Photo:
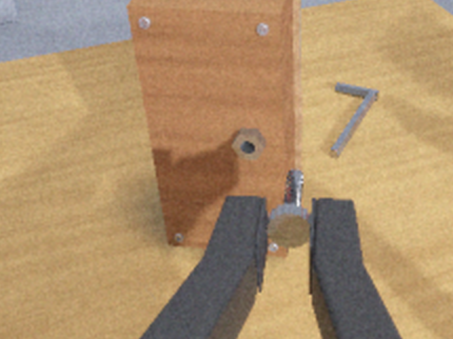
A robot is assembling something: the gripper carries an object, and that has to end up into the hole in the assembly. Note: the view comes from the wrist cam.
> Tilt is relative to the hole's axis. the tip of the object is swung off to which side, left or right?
left
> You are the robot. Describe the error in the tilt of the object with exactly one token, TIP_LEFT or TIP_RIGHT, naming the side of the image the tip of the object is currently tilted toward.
TIP_LEFT
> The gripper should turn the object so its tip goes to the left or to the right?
So the tip goes to the right.
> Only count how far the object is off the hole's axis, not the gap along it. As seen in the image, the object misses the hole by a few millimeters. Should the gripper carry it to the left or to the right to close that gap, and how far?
To the left, 17.2 mm
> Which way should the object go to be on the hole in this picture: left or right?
left
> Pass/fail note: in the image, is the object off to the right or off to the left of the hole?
Off to the right
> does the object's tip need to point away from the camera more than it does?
no
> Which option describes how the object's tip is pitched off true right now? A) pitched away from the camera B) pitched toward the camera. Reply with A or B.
A
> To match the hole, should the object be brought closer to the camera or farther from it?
Farther
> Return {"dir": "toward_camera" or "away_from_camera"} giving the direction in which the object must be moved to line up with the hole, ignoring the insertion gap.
{"dir": "away_from_camera"}
